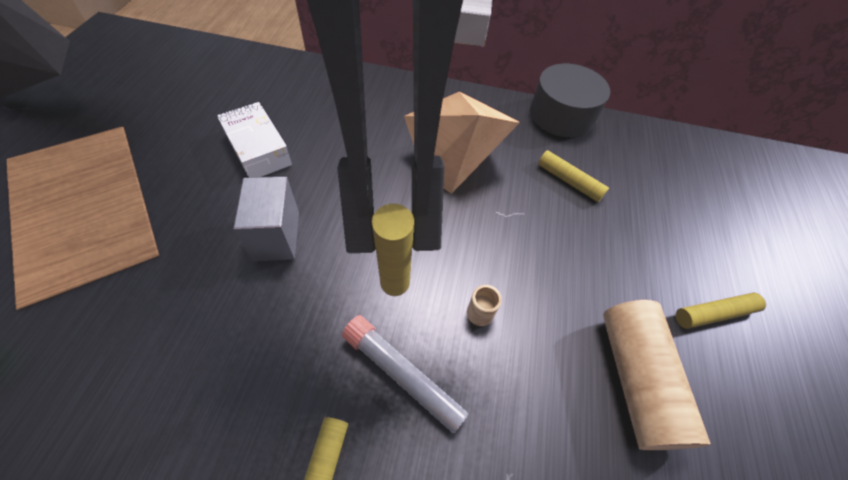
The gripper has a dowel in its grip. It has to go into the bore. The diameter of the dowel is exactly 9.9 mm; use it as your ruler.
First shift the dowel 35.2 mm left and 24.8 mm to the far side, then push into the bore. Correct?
No. That move goes the wrong way. Swing the dowel's top 7° to the far side, pivoting on its lower end. Move the dowel 35.2 mm right and 24.8 mm to the far side. Then guide it straight in.
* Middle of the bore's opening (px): (487, 297)
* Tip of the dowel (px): (395, 282)
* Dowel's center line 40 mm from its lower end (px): (393, 225)
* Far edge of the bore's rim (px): (489, 287)
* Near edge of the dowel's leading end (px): (390, 295)
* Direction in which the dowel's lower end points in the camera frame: [-0.05, 0.44, 0.90]
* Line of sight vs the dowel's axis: 20°
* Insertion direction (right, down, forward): [-0.06, 0.54, 0.84]
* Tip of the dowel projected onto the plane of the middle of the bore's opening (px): (395, 328)
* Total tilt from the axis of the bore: 7°
